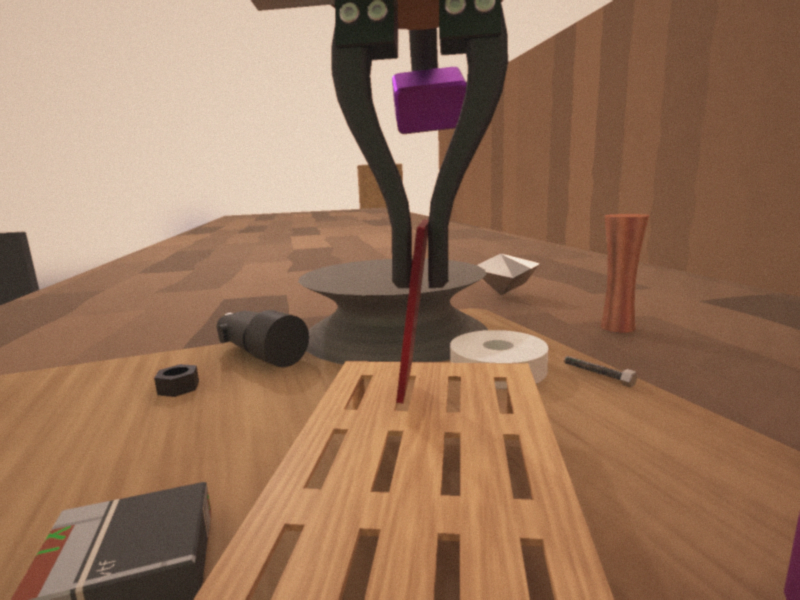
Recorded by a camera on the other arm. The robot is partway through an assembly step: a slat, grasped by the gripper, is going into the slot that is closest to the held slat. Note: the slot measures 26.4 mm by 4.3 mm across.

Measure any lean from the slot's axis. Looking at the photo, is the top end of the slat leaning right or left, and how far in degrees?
Right, 8°
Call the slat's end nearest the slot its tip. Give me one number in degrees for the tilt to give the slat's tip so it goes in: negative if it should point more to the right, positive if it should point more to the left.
-8°
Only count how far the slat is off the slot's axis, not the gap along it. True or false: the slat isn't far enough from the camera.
True
